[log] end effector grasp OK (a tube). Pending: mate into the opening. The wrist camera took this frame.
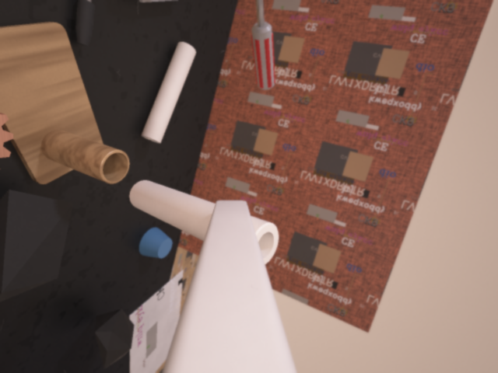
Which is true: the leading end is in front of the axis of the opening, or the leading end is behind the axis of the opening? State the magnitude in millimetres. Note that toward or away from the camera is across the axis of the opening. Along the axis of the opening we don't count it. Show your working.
Leading end at (144, 194), opening at (116, 167)
Gap along the axis ≈ 16.8 mm
Pushed straight in, it lands at (118, 184)
Its miss has a component of 9.7 px away from the viewer
Scale that way ≈ 1.55 px/mm
Offset = 9.7 / 1.55 = 6.3 mm
Answer: 6.3 mm behind
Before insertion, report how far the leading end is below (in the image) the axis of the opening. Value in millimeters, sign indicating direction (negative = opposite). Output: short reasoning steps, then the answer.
Leading end at (144, 194), opening at (116, 167)
Gap along the axis ≈ 16.8 mm
Pushed straight in, it lands at (118, 184)
Its miss has a component of 15.2 px toward the bottom of the picture
Scale that way ≈ 2.02 px/mm
Offset = 15.2 / 2.02 = 7.5 mm
Answer: 7.5
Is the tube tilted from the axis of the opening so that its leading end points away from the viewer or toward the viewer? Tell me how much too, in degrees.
21° away
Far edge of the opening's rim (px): (126, 171)
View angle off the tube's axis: 31°
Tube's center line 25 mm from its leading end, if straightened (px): (185, 211)
